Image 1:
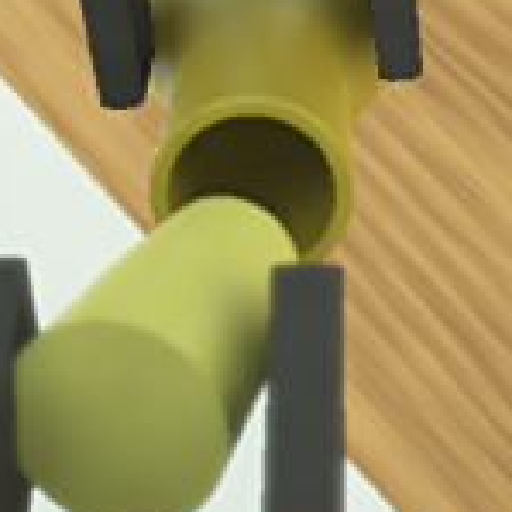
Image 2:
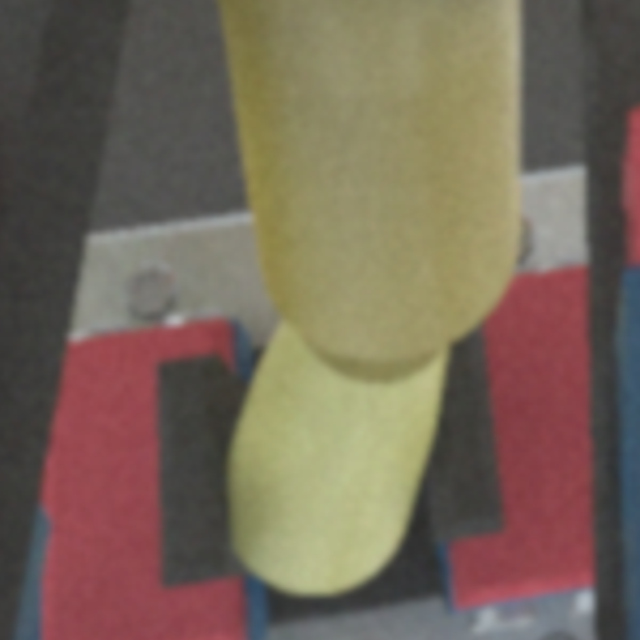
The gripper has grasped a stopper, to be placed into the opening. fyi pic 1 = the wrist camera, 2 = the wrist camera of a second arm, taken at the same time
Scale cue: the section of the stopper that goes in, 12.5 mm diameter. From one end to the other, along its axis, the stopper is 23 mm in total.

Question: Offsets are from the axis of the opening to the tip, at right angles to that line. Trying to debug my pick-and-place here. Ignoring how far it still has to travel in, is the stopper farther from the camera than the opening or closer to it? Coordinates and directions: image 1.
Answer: Farther

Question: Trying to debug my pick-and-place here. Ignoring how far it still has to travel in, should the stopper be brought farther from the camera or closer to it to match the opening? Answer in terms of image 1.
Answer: Closer

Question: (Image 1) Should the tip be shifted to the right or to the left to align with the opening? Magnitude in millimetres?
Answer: 1 mm right

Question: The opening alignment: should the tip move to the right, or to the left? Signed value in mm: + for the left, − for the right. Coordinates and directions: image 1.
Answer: -1

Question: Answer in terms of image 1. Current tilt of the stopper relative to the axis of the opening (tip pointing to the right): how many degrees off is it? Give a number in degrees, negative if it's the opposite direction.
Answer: 13

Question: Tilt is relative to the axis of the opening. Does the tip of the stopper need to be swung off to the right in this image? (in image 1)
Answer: No.

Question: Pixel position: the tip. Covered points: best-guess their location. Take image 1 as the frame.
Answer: (228, 264)

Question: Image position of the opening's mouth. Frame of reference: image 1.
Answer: (251, 194)

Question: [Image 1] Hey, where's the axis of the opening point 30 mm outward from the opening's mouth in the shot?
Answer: (233, 396)

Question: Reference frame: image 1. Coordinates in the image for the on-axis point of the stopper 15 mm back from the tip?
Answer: (158, 364)

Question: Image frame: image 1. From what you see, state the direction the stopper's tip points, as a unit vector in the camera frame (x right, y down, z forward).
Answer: [0.21, -0.30, 0.93]

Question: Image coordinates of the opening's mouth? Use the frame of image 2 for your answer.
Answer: (390, 241)

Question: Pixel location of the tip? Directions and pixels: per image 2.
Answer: (374, 309)

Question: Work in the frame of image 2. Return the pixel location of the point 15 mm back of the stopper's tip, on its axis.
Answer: (333, 437)

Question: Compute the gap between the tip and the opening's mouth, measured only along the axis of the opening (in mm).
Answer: 9

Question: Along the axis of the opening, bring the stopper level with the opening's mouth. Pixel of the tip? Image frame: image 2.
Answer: (366, 222)

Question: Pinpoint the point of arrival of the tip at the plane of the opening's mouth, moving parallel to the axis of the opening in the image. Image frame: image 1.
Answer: (234, 212)
